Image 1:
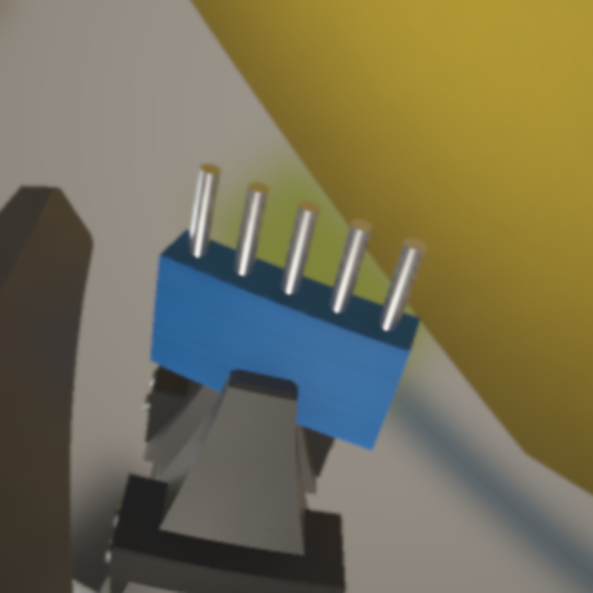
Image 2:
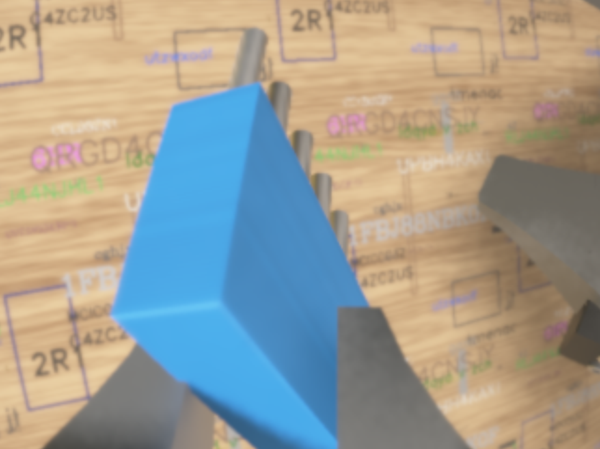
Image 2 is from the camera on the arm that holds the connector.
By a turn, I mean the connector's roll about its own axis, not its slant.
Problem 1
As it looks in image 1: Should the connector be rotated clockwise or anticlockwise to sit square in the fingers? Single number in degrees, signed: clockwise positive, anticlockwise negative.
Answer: -17

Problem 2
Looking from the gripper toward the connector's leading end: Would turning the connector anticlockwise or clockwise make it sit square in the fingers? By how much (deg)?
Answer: 17° clockwise

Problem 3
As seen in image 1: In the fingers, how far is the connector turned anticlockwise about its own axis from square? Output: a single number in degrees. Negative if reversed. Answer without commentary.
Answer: -17
